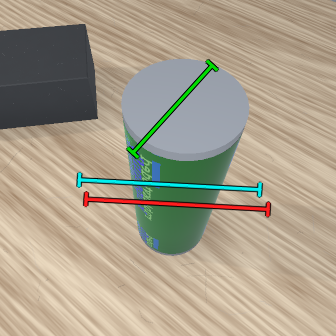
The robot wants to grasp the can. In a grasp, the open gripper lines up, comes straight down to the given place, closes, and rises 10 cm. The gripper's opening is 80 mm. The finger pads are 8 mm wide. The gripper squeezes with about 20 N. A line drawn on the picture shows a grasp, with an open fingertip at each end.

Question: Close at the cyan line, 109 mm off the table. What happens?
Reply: A finger catches its edge, and pushes it aside.
